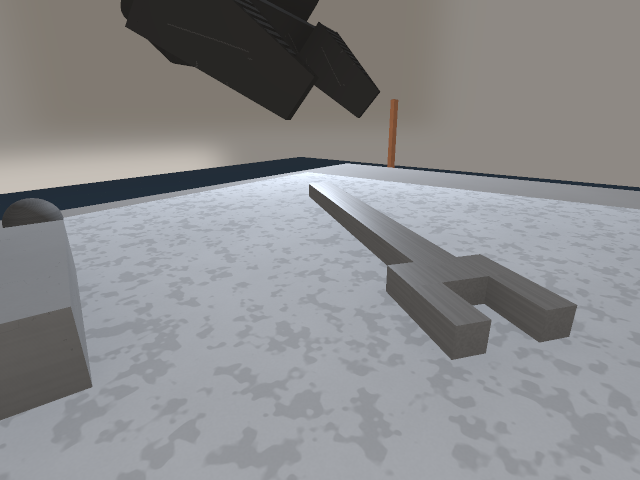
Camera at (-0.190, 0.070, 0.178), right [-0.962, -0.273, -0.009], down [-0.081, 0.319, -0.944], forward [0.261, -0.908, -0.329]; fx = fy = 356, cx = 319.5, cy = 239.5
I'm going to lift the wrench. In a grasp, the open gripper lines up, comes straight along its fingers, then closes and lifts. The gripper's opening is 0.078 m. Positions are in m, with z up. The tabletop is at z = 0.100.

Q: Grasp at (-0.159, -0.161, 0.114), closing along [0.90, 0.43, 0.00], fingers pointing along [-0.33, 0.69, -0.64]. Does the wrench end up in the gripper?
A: Yes
